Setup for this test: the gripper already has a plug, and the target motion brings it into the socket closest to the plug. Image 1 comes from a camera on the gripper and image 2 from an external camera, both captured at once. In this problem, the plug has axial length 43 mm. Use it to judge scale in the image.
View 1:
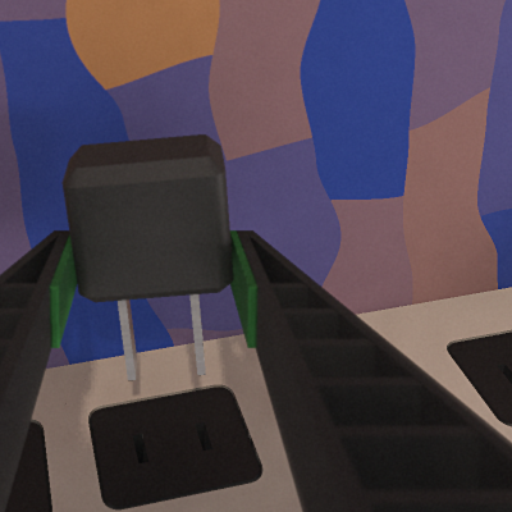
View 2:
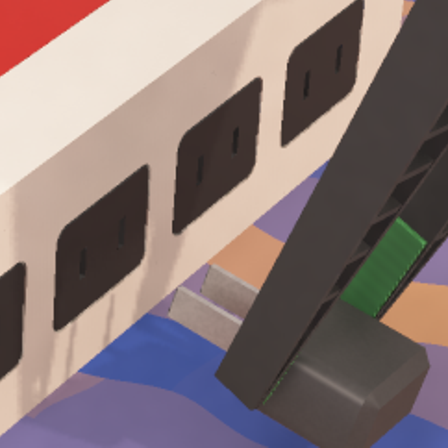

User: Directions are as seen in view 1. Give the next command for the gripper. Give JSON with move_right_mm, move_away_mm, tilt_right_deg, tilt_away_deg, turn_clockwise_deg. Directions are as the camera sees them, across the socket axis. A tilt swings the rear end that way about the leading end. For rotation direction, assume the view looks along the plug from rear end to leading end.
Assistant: {"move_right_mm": 0.6, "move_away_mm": -0.4, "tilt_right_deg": 4, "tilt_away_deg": -9, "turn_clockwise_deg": -12}
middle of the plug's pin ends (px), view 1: (166, 368)
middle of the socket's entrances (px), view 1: (172, 442)
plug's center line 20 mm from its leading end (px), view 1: (156, 273)
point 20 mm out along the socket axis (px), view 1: (169, 367)
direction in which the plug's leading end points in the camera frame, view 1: [0.10, 0.94, 0.33]
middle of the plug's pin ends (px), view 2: (189, 288)
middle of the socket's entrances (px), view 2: (102, 248)
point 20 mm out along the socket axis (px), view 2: (191, 289)
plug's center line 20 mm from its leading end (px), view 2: (282, 343)
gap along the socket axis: 19.2 mm
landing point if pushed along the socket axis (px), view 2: (103, 249)
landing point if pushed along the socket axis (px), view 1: (169, 440)
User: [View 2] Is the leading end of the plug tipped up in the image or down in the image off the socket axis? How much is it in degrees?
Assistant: up, 6 degrees
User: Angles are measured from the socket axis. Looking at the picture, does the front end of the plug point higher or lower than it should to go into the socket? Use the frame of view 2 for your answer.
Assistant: higher
